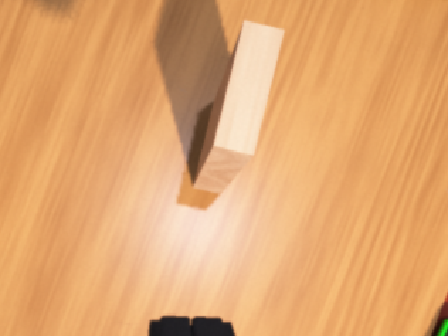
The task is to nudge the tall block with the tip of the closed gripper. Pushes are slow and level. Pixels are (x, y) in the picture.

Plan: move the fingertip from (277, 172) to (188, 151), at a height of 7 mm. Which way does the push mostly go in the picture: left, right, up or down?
left

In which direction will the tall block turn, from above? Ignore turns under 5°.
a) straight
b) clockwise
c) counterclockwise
b
